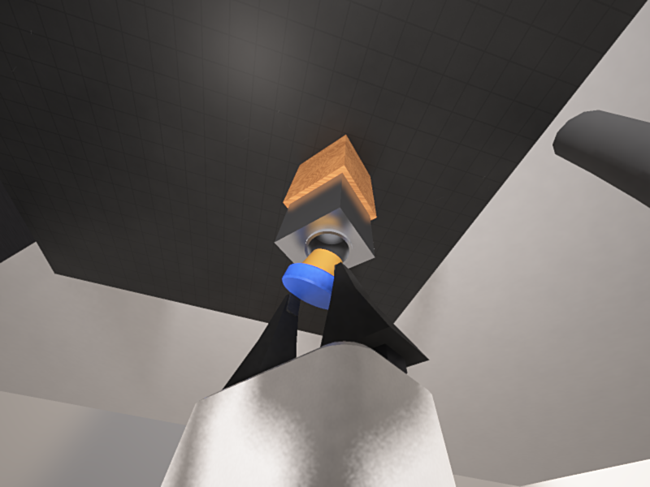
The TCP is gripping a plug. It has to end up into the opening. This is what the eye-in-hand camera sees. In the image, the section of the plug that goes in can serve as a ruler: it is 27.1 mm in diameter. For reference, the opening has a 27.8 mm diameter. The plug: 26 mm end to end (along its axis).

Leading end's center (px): (327, 258)
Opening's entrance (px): (328, 250)
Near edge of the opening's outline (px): (330, 233)
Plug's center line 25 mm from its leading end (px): (311, 293)
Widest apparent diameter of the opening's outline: 42 px
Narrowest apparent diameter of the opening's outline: 32 px
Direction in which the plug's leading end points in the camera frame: [0.39, -0.78, 0.49]
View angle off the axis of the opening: 39 degrees
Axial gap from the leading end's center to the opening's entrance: 8.1 mm
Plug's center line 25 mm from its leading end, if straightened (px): (324, 288)
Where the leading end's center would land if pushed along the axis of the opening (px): (328, 250)

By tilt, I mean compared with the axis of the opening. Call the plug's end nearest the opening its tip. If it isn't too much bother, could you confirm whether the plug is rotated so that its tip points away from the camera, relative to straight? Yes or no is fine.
No

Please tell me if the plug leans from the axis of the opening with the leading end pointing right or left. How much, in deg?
Right, 17 degrees

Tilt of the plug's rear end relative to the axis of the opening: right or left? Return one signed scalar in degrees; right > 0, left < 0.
-17
